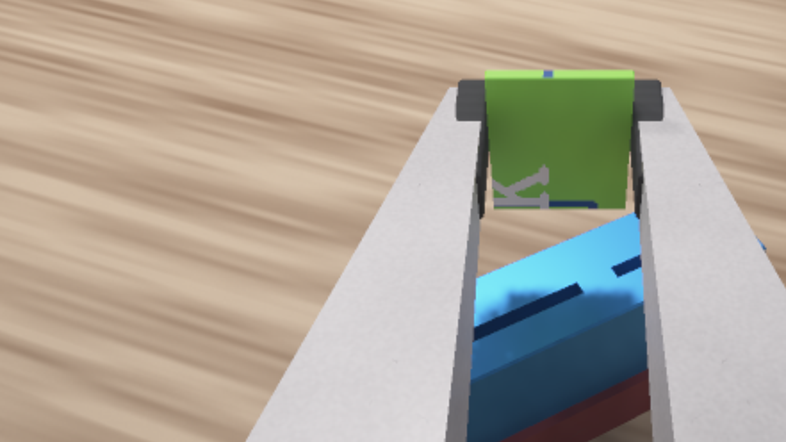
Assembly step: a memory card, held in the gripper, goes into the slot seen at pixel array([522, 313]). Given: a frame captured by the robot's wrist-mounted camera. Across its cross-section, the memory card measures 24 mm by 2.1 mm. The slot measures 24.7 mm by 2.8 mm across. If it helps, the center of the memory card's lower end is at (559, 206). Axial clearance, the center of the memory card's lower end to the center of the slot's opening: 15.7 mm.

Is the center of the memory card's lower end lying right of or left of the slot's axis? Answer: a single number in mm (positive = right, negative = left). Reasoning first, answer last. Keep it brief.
Lower end at (559, 206), slot at (522, 313)
Gap along the axis ≈ 15.7 mm
Pushed straight in, it lands at (559, 259)
Its miss has a component of 38.4 px right
Scale that way ≈ 5.27 px/mm
Offset = 38.4 / 5.27 = 7.3 mm
=> 7.3

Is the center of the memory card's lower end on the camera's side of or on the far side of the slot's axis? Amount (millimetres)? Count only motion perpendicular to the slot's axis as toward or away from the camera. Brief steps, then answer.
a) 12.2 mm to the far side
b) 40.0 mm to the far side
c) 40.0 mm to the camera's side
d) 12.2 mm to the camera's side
Lower end at (559, 206), slot at (522, 313)
Gap along the axis ≈ 15.7 mm
Pushed straight in, it lands at (559, 259)
Its miss has a component of 52.5 px away from the camera
Scale that way ≈ 4.31 px/mm
Offset = 52.5 / 4.31 = 12.2 mm
=> a

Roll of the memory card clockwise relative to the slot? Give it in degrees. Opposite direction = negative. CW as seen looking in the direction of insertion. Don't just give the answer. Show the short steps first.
Across its lower end, its midline runs from (494, 206) to (625, 206)
Matched to the slot, that would run from (500, 229) to (616, 183)
So it's rolled about 28° clockwise
=> 28

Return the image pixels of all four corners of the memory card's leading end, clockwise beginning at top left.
(494, 201), (624, 201), (625, 210), (493, 210)

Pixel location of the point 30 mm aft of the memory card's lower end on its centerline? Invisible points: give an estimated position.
(559, 83)

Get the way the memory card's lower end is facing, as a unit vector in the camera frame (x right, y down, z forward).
[0.00, 0.74, 0.68]

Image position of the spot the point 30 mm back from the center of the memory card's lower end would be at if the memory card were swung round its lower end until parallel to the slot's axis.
(559, 83)

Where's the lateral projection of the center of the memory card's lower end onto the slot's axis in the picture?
(519, 259)
